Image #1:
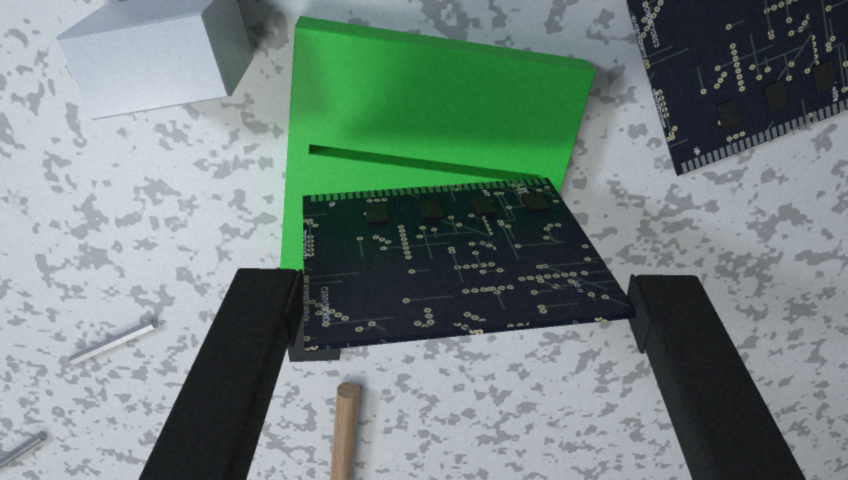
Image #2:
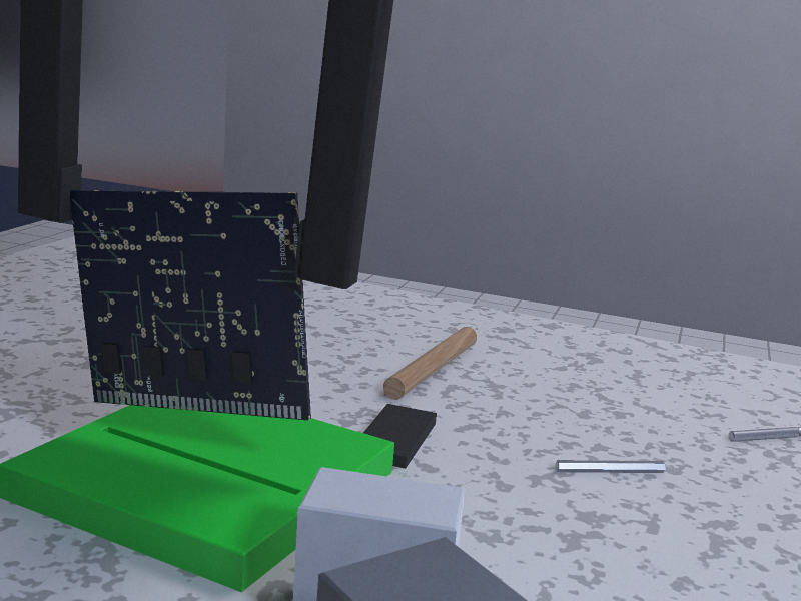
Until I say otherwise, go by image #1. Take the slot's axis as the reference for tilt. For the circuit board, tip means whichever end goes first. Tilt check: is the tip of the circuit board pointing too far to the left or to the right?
left
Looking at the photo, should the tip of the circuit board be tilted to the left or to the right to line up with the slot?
To the right.
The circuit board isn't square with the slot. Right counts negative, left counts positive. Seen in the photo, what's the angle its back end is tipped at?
-7.1°
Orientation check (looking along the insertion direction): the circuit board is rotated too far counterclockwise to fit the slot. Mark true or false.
True
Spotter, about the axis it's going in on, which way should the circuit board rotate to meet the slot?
Clockwise
